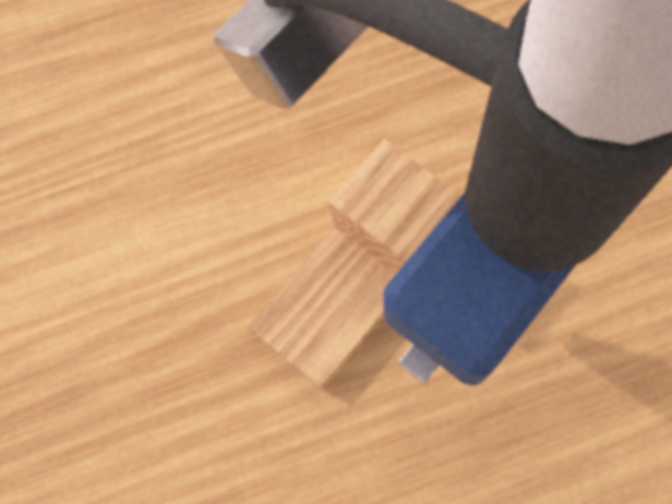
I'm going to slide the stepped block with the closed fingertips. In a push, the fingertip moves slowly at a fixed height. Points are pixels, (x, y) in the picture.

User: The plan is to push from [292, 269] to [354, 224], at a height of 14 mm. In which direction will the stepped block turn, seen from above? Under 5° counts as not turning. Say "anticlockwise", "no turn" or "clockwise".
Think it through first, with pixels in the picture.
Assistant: In the picture, it goes mostly right.
The center of mass is at [375, 243].
The push's line passes above the center of mass.
Pushing right, above the center of mass, turns it clockwise.
Answer: clockwise
